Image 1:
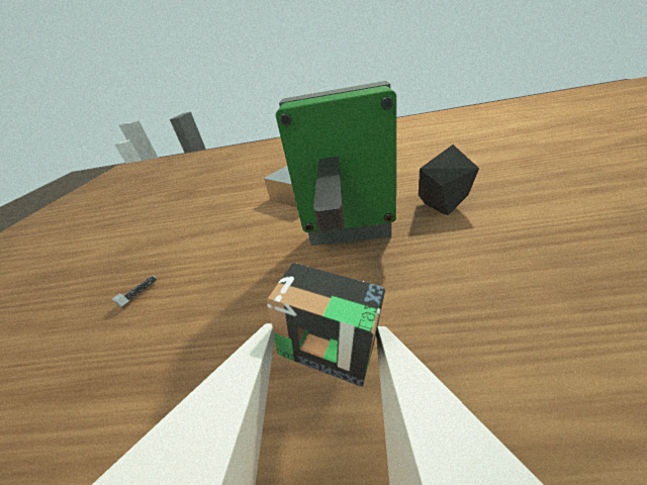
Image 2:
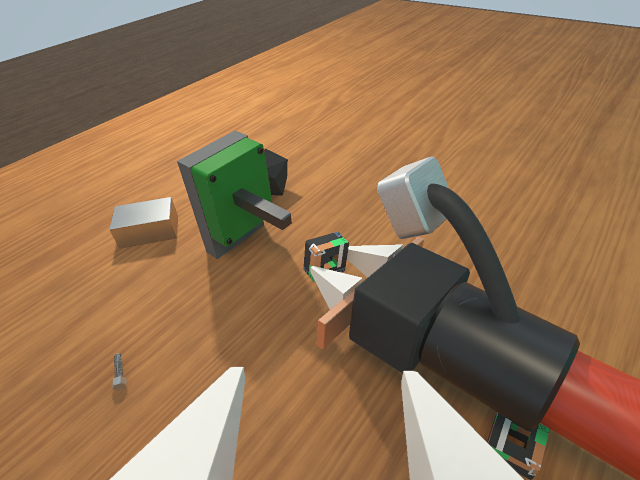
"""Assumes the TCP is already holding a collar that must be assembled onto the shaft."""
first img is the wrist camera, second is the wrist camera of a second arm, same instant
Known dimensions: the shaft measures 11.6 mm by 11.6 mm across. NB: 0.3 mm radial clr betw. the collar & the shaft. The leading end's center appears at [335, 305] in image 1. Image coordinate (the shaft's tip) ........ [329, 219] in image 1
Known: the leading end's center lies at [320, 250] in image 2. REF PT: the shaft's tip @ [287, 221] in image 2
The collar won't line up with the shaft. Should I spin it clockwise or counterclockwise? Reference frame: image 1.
Spin it 9° counterclockwise.
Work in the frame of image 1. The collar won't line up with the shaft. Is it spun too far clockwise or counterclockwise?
It's spun 9° too far clockwise.
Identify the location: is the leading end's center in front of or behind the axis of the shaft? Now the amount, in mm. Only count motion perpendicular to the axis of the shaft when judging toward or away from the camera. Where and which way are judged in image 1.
Behind, 13.1 mm
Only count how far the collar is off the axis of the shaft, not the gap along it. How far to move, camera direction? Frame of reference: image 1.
13.1 mm toward the camera.
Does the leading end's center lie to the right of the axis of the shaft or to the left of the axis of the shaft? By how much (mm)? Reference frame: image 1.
Right, 1.9 mm
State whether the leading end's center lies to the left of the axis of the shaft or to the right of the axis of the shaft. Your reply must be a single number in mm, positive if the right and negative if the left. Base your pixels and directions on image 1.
1.9
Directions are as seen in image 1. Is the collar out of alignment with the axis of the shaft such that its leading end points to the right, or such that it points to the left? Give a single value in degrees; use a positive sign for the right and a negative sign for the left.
20
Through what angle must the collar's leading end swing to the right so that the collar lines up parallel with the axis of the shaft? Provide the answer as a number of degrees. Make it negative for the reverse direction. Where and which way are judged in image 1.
-20
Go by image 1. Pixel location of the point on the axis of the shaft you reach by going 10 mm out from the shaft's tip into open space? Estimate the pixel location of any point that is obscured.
[329, 233]
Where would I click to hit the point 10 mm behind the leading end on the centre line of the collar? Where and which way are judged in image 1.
[324, 329]
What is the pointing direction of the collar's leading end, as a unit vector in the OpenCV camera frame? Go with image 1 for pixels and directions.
[0.36, -0.58, 0.73]
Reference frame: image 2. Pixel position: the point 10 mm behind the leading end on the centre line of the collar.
[327, 257]
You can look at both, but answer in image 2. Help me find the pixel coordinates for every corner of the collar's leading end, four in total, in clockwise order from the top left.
[305, 240], [338, 230], [334, 260], [303, 270]
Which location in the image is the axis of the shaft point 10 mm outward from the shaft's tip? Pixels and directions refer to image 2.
[296, 226]
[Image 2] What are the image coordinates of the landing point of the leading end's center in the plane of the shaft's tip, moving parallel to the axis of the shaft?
[289, 233]
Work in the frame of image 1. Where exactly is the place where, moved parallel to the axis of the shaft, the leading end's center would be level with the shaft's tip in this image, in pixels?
[334, 244]
